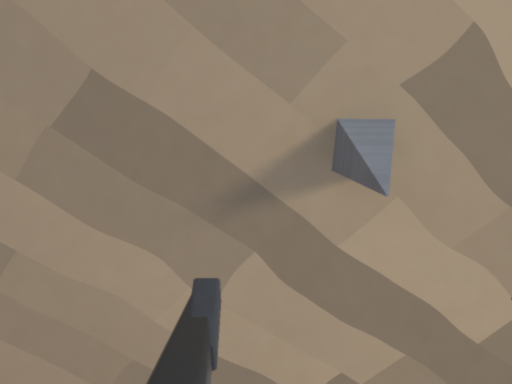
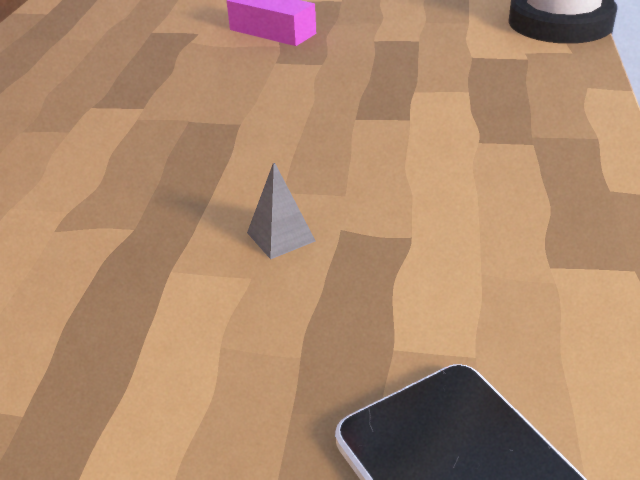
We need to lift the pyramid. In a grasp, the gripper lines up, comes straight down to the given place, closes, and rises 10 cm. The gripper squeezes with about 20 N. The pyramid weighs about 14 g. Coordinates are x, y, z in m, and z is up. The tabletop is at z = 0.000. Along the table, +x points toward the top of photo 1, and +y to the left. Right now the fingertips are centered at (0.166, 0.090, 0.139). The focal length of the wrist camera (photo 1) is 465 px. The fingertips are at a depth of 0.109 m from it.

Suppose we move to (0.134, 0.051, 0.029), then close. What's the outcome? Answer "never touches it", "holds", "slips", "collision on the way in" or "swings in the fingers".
holds

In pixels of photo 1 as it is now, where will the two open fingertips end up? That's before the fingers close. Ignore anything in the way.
(316, 177) and (461, 176)

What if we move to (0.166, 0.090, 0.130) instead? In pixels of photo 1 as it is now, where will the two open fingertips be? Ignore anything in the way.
(222, 266) and (497, 262)

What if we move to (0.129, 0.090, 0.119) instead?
(228, 333) and (448, 330)

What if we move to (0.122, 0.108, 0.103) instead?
(179, 314) and (377, 312)

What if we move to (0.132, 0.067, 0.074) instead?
(291, 240) and (467, 238)

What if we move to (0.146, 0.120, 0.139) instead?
(104, 348) and (375, 344)
